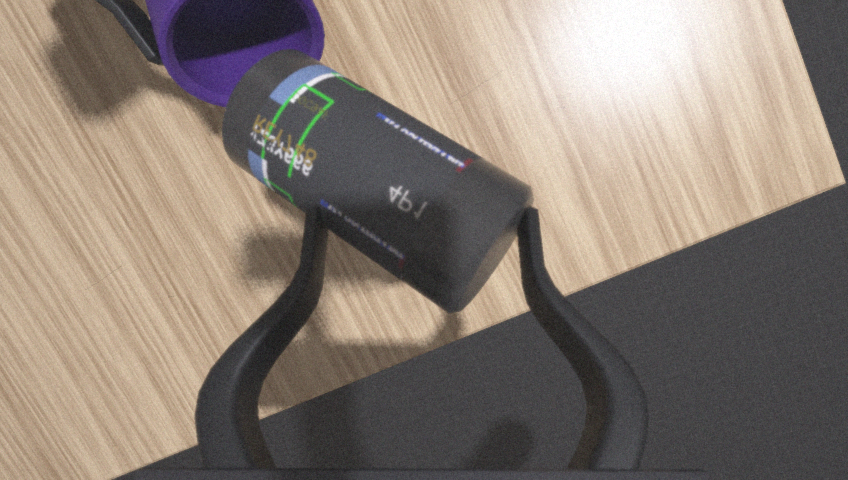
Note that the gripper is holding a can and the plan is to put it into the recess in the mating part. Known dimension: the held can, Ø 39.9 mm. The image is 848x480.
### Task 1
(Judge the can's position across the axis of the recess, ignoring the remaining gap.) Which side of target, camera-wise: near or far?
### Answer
Far.
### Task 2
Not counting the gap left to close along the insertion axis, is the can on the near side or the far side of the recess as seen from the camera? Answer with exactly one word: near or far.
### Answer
far
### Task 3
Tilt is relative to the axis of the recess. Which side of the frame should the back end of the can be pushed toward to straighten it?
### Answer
Left
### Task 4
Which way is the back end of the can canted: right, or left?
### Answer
It's canted right.
